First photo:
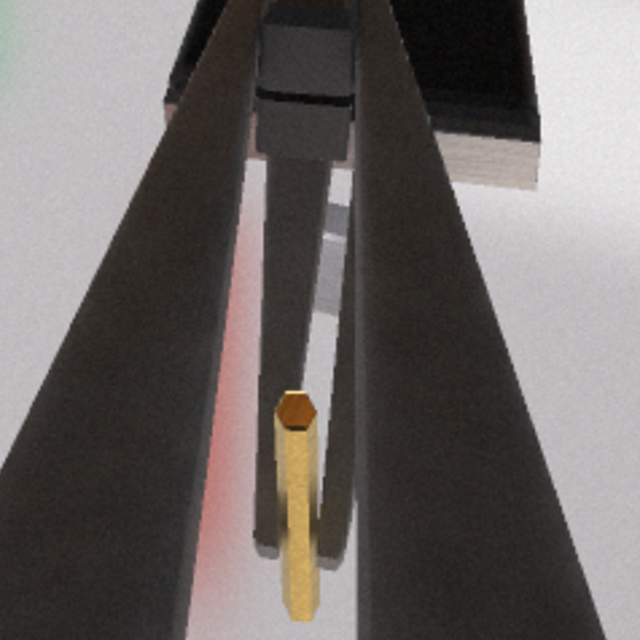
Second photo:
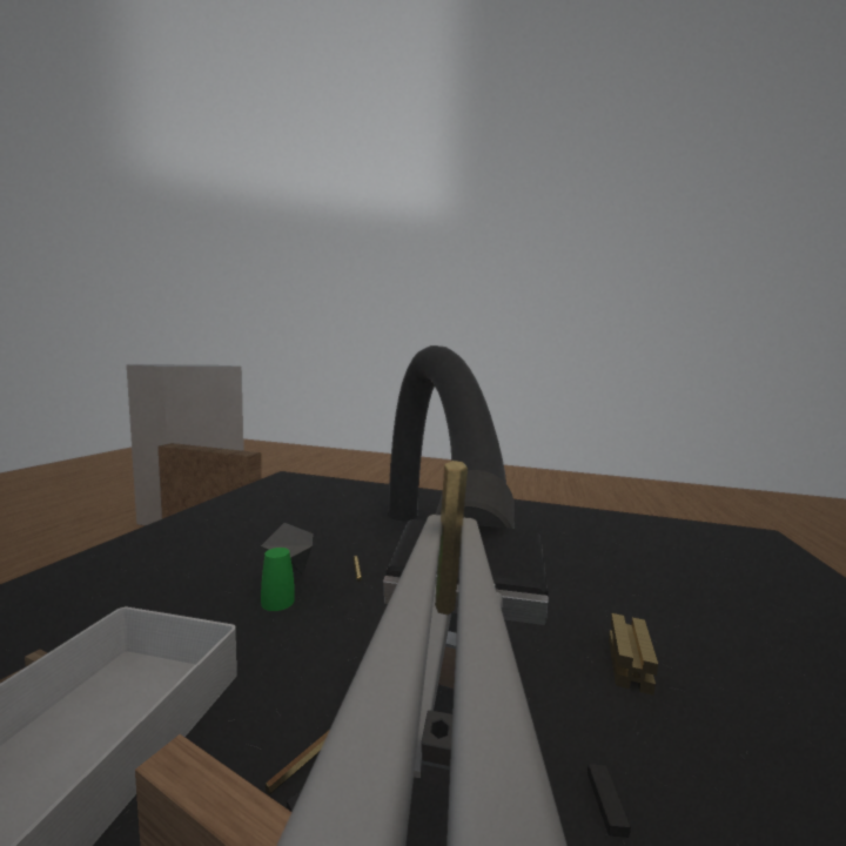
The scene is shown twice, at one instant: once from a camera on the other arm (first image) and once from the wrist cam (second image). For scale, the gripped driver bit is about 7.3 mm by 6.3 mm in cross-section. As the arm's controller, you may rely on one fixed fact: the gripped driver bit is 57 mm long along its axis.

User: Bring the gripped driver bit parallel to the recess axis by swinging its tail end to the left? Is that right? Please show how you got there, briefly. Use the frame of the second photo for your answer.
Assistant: Leading end at (444, 608)
50 mm back along its center line: (454, 485)
If it were straight, that would be at (445, 481)
The difference has a component of 9.0 px to the right
At about 3.19 px/mm, that's 9.0 / 3.19 = 2.8 mm
Its tail end leans asin(2.8 / 50) = 3° that way, so its leading end points to the left
=> Yes
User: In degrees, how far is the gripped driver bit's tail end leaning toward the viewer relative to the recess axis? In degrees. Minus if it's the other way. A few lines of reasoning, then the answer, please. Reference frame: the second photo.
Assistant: If it were straight, the gripped driver bit would be seen about 47° from end-on
It's seen about 45° from end-on
Its tail end leans 47 - 45 = 2° toward the viewer, so its leading end points away from the viewer
=> 2
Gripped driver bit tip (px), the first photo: (295, 409)
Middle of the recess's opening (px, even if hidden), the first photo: (302, 124)
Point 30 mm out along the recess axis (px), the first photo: (293, 276)
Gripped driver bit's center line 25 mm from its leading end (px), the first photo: (298, 500)
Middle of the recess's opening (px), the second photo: (439, 728)
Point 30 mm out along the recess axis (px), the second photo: (439, 671)
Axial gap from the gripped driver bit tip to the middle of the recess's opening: 60.1 mm
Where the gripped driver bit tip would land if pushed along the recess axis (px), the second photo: (444, 729)
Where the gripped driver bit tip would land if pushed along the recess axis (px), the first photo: (314, 125)
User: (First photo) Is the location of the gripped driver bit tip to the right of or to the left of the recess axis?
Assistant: Right
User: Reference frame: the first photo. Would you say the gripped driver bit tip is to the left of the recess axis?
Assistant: No
